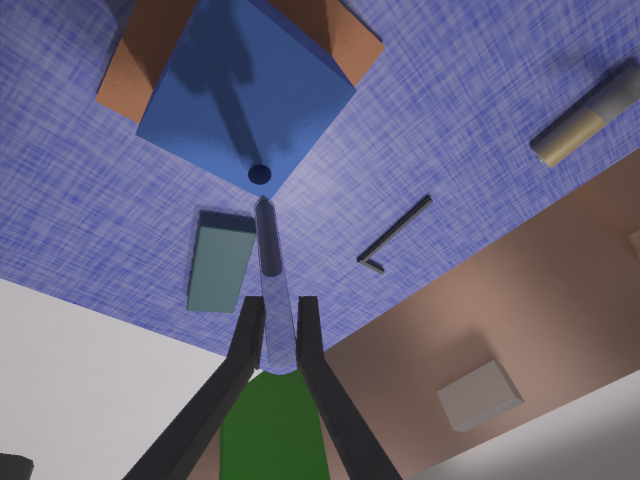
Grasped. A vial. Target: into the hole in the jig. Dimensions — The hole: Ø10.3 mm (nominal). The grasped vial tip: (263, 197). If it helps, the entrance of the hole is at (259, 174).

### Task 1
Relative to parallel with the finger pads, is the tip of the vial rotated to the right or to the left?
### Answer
left
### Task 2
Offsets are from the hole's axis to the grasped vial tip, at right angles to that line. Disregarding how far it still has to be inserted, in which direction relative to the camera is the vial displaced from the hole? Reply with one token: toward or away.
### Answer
away
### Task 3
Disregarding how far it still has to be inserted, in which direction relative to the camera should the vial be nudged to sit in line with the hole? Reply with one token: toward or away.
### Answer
toward
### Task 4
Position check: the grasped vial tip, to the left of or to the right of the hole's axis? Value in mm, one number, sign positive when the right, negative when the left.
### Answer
0
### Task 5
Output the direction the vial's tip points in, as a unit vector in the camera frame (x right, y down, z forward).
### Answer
[-0.19, -0.66, 0.73]
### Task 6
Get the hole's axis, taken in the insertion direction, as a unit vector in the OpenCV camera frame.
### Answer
[-0.19, -0.66, 0.73]
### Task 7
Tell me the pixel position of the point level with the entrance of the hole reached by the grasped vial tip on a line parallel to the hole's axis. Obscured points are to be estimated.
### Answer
(261, 185)
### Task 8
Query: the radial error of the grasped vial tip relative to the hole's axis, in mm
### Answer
6
